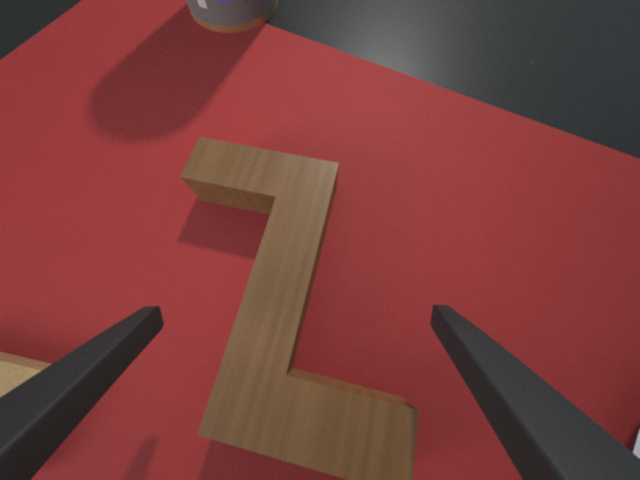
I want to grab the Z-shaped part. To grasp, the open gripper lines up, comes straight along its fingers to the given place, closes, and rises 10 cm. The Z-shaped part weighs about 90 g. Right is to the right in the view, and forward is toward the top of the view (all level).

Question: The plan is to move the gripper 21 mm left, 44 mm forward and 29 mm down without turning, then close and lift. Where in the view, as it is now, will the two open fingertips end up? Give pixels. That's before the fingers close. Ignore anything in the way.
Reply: (172, 233) and (358, 232)

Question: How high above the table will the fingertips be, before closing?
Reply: 11 mm

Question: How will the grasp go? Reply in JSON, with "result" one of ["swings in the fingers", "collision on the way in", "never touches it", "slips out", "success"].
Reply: {"result": "success"}

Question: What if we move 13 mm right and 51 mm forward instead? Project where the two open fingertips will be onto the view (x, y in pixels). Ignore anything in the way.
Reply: (216, 193) and (444, 191)

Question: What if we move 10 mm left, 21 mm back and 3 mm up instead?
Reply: (112, 380) and (411, 379)
